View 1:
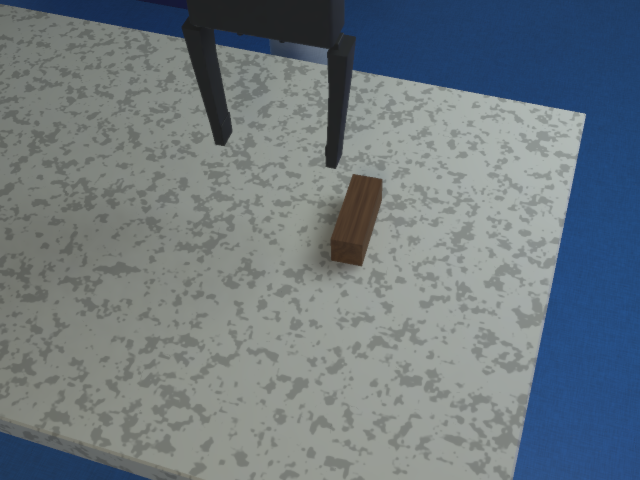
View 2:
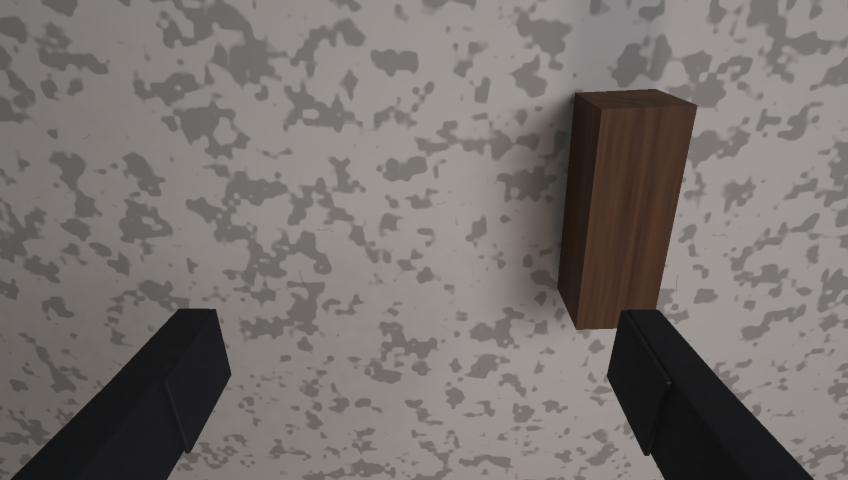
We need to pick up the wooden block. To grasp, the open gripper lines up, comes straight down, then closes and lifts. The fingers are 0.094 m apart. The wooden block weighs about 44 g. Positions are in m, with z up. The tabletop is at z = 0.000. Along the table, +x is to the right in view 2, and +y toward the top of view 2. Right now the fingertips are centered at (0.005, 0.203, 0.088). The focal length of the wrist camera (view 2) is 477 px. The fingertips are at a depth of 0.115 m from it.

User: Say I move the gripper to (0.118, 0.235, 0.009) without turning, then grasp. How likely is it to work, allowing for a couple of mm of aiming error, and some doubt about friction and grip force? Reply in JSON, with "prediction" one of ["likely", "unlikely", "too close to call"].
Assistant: {"prediction": "unlikely"}

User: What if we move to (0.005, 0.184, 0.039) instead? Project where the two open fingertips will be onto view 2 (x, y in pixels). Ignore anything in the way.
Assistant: (288, 295) and (554, 296)

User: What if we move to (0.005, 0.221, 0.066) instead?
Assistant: (243, 235) and (596, 235)

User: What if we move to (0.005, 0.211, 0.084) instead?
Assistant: (225, 304) and (612, 305)

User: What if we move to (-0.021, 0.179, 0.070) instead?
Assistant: (177, 367) and (490, 368)

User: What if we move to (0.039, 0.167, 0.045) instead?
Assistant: (385, 347) and (649, 348)

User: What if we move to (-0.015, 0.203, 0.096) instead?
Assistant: (127, 361) and (537, 363)
